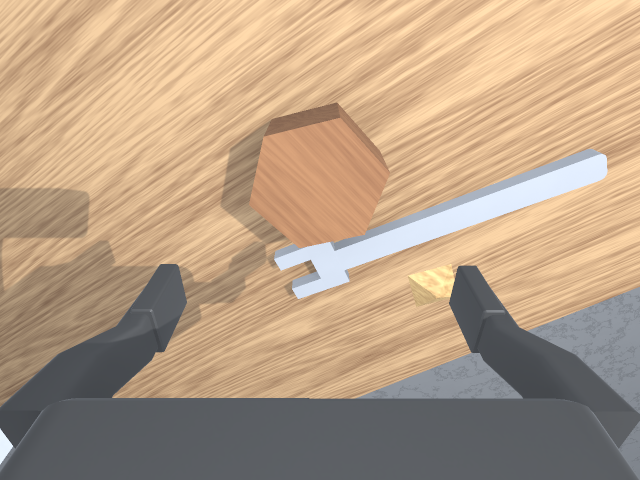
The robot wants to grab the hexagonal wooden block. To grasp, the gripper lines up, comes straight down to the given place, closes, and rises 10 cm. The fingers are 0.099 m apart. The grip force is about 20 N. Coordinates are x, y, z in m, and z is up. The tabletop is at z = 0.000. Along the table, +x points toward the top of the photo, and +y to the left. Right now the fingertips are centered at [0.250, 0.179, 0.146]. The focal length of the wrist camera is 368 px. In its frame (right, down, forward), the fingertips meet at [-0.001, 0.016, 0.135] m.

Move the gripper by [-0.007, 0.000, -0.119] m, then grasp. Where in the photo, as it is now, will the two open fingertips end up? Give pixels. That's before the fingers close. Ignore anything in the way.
[242, 179] and [393, 179]

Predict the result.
It's held firmly, and lifts cleanly.

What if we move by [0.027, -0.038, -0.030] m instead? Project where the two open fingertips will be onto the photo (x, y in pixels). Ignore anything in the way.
[290, 183] and [537, 184]

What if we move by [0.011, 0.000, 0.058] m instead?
[89, 412] and [545, 412]
